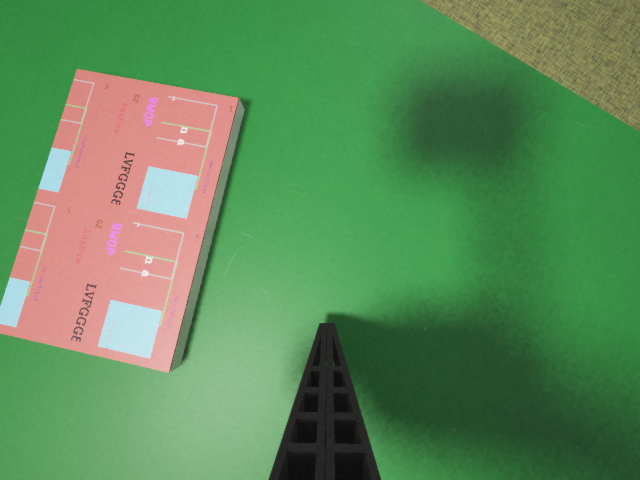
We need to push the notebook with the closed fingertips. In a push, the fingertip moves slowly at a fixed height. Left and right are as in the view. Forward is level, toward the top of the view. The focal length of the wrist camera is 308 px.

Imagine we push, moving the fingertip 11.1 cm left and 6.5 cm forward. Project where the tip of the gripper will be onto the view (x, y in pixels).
(99, 194)

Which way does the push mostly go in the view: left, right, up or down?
left

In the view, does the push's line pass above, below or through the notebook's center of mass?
Through it

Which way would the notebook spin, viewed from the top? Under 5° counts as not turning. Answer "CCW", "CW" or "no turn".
no turn
